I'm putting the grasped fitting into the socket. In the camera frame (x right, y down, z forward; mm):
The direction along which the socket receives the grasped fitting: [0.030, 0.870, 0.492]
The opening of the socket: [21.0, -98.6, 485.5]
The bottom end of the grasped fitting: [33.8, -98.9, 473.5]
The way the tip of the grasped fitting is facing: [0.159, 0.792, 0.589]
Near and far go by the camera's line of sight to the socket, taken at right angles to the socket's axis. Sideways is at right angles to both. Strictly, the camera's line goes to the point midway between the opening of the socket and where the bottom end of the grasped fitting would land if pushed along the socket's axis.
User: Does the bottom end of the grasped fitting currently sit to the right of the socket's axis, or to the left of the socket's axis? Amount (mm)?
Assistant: 13.5 mm right
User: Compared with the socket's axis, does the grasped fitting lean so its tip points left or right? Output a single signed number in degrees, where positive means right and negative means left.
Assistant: 7
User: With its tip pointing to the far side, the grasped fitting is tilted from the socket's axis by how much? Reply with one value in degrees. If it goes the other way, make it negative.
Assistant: 7
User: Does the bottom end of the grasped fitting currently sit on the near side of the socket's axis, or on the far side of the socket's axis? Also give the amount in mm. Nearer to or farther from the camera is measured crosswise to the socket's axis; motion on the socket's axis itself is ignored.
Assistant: 9.6 mm to the near side
